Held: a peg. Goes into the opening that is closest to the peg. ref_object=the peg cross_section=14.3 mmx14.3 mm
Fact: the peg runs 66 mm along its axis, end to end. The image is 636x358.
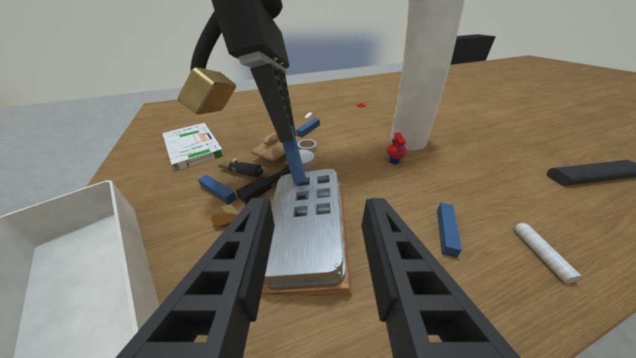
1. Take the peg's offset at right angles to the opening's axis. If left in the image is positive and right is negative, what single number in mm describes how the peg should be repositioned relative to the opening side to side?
-3.9 mm

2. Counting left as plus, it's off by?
3.9 mm

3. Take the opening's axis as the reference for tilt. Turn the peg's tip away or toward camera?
away
